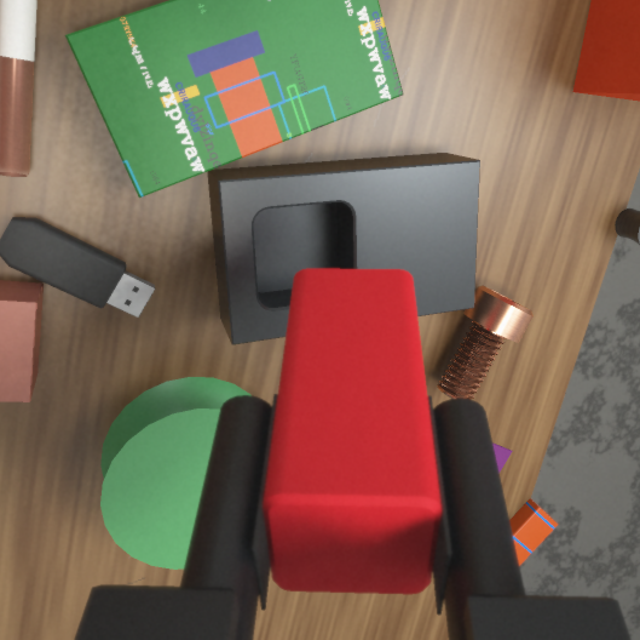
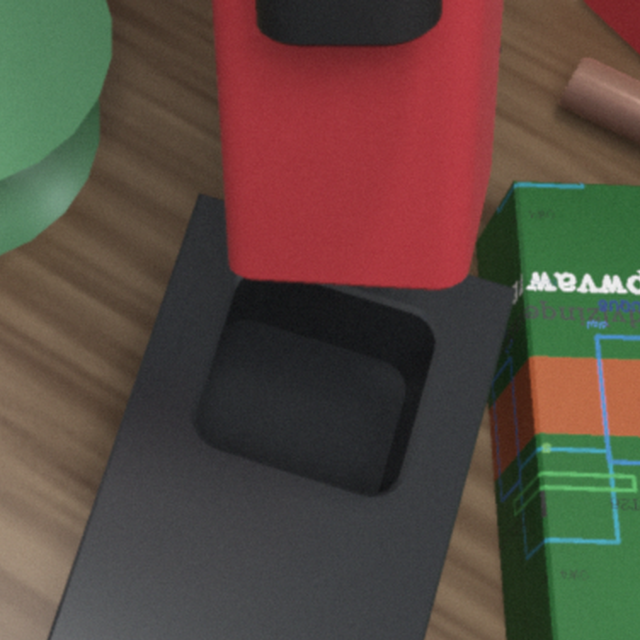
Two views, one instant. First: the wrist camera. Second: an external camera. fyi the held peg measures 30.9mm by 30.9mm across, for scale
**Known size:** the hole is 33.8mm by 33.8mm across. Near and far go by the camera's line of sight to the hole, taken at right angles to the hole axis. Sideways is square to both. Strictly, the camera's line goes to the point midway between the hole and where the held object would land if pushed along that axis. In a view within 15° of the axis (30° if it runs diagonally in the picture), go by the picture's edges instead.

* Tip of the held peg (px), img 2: [361, 221]
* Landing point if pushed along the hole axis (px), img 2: [291, 369]
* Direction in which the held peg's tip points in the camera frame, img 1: [0.03, -0.59, 0.81]
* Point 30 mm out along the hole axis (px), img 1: [335, 282]

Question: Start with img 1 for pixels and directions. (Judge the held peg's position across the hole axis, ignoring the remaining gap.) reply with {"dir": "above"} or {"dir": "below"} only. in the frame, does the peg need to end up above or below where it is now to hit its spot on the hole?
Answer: {"dir": "above"}
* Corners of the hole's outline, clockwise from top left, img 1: [252, 210], [353, 201], [355, 297], [259, 311]
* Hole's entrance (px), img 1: [306, 256]
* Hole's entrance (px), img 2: [317, 377]
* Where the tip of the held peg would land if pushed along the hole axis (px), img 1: [307, 268]

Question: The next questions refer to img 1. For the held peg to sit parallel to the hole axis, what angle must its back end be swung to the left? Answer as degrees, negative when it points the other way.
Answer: -19

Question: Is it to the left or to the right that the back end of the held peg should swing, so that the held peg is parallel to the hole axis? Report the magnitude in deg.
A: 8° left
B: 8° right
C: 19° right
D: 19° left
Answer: C

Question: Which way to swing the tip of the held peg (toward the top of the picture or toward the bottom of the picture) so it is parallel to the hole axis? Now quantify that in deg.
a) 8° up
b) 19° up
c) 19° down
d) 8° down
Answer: c

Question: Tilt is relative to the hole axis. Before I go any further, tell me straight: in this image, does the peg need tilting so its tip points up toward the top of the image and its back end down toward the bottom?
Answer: No
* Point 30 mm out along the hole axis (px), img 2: [365, 283]

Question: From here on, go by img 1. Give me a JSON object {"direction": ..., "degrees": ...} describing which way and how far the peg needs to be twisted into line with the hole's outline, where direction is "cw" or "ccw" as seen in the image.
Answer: {"direction": "cw", "degrees": 2}

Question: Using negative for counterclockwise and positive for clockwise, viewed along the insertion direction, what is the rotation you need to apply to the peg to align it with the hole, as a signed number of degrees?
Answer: +2°
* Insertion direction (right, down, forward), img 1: [-0.31, -0.28, 0.91]
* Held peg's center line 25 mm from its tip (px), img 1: [352, 380]
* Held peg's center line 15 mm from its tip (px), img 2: [361, 123]
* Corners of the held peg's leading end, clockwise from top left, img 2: [277, 159], [483, 165], [455, 291], [234, 279]
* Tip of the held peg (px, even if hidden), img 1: [352, 313]
